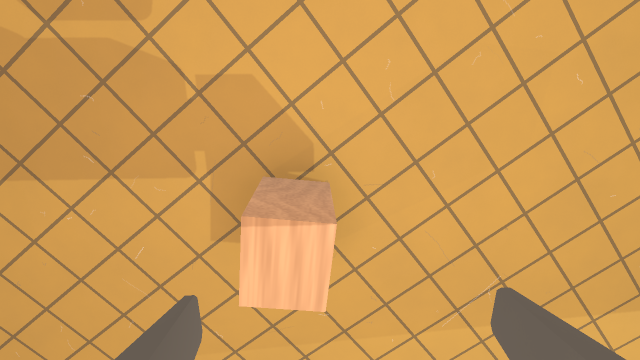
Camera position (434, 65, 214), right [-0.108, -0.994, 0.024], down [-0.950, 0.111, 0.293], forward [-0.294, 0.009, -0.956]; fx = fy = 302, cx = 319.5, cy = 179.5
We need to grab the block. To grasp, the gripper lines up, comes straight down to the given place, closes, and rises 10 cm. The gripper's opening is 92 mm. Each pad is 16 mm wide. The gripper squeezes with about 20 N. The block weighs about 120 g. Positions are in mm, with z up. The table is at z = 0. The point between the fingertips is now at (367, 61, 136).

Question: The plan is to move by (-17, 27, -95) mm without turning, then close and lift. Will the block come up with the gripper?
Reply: Yes
